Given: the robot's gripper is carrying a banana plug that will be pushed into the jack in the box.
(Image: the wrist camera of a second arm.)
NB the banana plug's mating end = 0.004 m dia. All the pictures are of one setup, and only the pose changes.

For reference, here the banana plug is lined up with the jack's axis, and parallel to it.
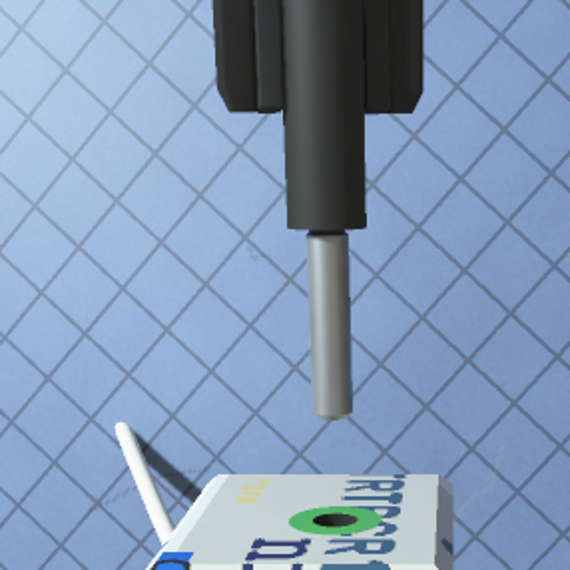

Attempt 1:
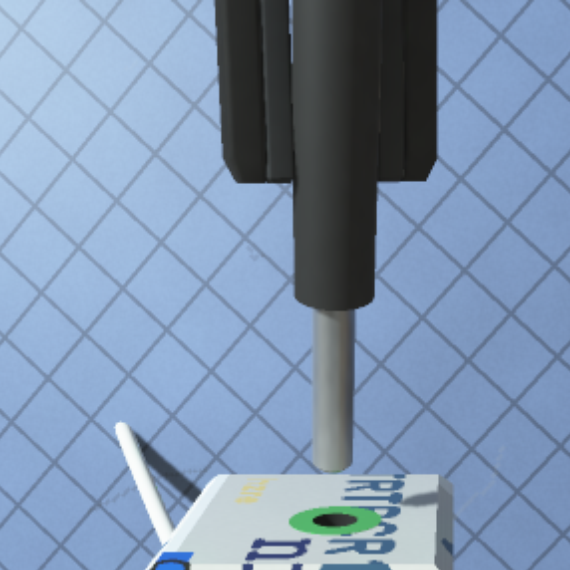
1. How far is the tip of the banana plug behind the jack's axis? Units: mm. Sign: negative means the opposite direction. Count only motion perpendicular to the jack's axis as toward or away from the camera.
1.1

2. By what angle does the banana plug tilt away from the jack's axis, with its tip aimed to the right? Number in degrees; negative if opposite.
-2

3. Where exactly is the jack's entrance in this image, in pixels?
(335, 520)

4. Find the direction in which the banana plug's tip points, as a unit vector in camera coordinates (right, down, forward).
[-0.06, 0.86, 0.51]

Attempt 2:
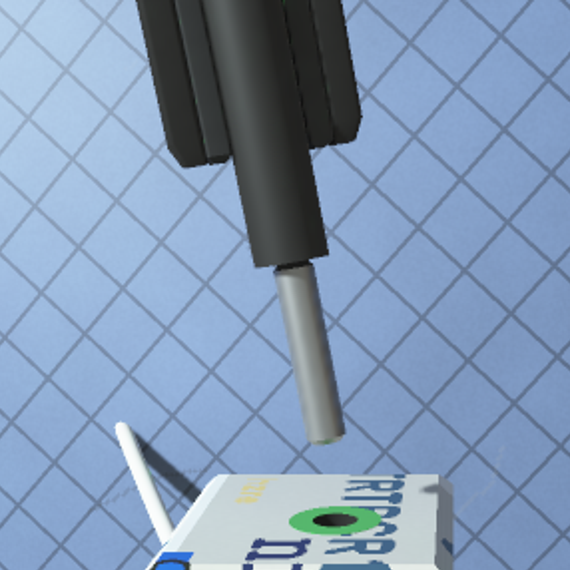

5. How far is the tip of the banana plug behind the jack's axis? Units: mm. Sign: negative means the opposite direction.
2.9

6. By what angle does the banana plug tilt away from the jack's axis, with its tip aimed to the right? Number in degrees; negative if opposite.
9

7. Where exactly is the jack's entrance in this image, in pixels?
(335, 520)

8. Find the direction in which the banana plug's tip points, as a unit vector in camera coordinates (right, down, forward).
[0.17, 0.96, 0.22]

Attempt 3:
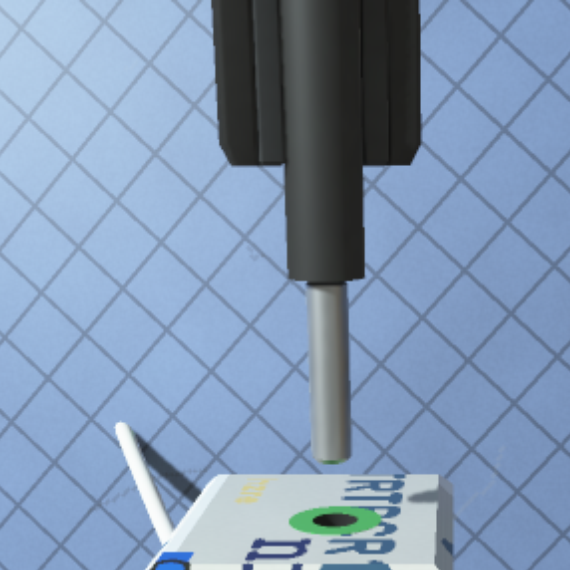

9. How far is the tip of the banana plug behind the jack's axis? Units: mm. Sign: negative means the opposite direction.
1.3

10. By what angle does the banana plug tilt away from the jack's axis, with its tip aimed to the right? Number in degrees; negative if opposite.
0

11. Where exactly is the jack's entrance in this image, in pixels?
(335, 520)

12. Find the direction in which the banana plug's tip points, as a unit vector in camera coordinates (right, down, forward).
[0.00, 0.96, 0.27]

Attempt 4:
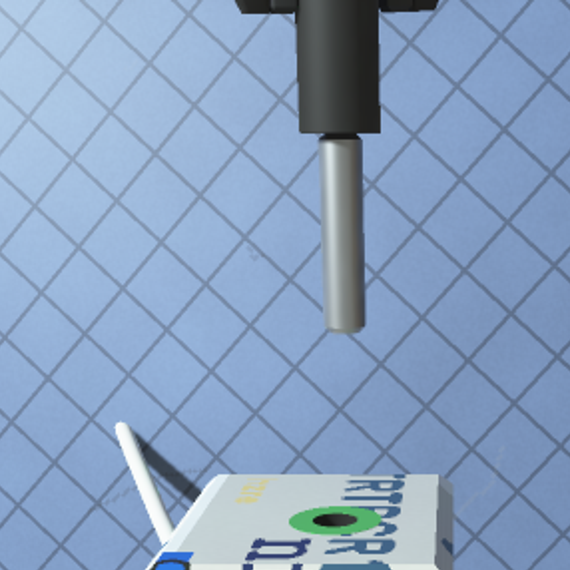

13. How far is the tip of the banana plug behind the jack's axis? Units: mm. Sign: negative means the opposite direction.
-1.0

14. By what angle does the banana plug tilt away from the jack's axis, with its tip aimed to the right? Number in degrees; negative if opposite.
0

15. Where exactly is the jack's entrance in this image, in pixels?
(335, 520)

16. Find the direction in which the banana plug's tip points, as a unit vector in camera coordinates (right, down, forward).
[0.00, 0.96, 0.27]

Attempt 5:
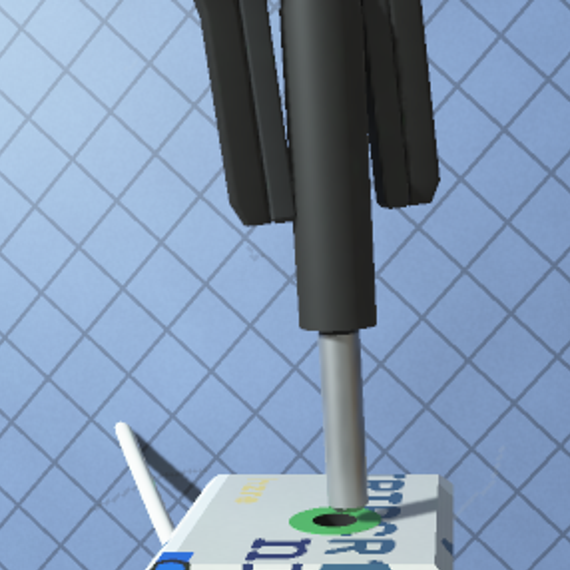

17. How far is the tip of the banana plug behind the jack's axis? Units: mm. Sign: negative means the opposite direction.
-1.0

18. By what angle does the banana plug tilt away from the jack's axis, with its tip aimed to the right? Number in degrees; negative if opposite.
2

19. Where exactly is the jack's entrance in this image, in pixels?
(335, 520)

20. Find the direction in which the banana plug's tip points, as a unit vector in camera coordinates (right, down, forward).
[0.03, 0.97, 0.26]

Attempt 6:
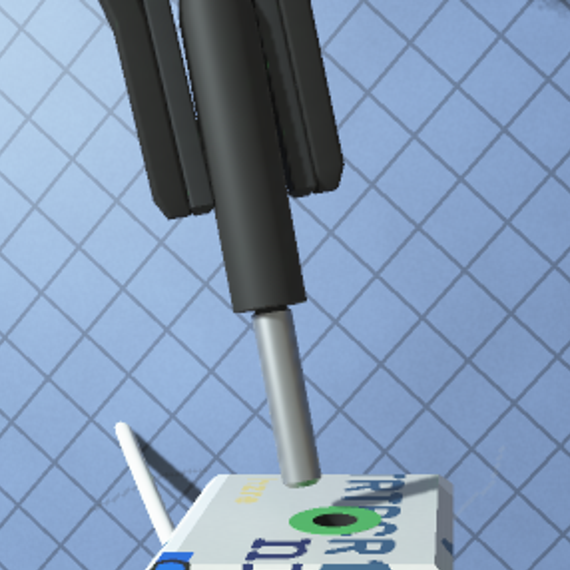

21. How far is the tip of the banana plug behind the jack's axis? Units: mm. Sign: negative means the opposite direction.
2.6

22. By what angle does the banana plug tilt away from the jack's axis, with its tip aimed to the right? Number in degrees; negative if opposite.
8

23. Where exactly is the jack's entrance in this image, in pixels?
(335, 520)

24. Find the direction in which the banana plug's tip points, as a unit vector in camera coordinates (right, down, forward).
[0.16, 0.98, 0.12]

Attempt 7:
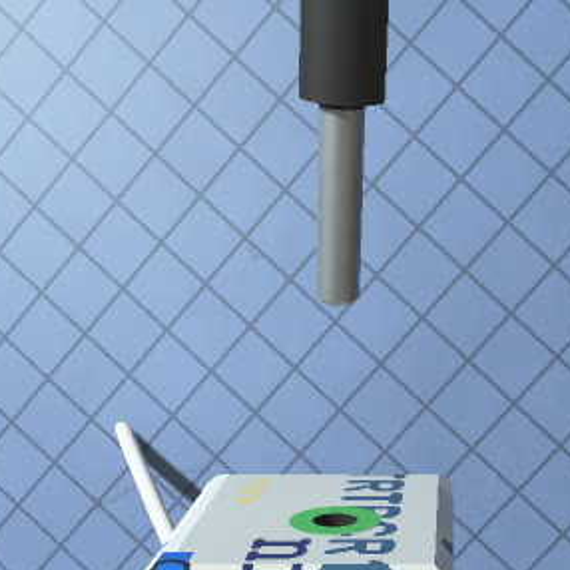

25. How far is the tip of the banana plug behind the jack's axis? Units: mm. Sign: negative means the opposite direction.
-2.7

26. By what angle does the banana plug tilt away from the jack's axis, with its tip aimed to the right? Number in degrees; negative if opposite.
-3

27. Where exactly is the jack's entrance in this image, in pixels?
(335, 520)

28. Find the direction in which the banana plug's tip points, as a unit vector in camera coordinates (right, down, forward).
[-0.07, 0.89, 0.44]
